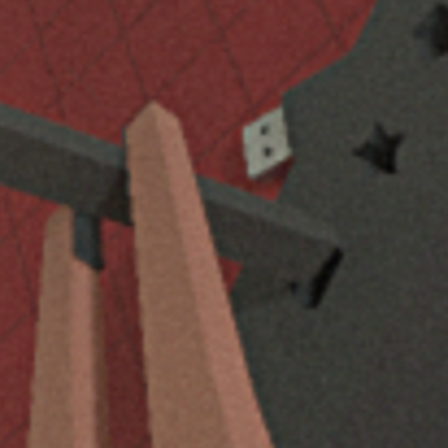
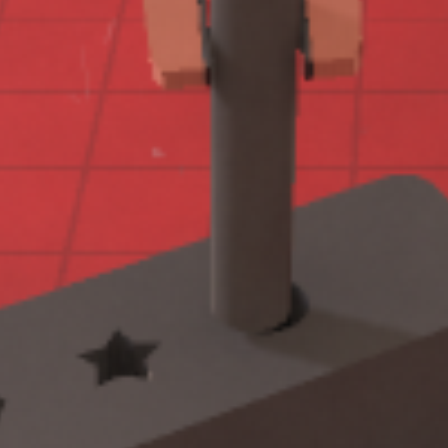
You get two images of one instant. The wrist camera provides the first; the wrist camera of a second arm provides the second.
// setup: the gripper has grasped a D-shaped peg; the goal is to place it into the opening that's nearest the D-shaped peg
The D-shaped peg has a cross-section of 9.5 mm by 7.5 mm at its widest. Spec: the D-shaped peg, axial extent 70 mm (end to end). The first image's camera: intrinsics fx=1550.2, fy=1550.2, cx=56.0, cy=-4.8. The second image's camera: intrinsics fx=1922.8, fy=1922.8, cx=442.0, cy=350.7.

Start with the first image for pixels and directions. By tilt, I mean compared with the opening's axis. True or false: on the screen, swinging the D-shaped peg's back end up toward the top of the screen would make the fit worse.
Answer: False
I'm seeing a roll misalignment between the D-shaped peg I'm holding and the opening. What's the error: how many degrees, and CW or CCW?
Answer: 22° CW
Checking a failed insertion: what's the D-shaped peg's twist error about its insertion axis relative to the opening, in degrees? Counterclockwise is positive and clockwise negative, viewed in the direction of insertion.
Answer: -22°
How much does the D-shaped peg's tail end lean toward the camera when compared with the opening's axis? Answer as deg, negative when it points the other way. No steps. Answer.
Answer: -1
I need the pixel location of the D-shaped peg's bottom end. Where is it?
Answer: [313, 252]
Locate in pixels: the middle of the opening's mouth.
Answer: [317, 274]
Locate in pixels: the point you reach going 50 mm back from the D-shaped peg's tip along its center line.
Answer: [35, 156]
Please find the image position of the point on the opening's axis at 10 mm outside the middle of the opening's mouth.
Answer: [270, 252]
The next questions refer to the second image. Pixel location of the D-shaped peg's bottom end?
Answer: [250, 306]
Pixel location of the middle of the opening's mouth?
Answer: [267, 305]
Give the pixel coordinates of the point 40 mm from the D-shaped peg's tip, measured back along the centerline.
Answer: [255, 17]
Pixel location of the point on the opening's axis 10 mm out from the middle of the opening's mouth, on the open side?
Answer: [262, 241]
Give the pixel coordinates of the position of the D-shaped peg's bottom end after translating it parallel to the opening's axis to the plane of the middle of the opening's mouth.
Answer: [251, 316]
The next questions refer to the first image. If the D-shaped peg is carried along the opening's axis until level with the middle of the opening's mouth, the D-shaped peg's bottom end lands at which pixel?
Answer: [321, 255]
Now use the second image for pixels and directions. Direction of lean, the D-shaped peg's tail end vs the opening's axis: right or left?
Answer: Right
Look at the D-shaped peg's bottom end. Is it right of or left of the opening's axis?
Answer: Left
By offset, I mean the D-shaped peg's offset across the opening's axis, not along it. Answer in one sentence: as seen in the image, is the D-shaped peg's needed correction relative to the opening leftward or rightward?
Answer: Its needed correction is rightward.
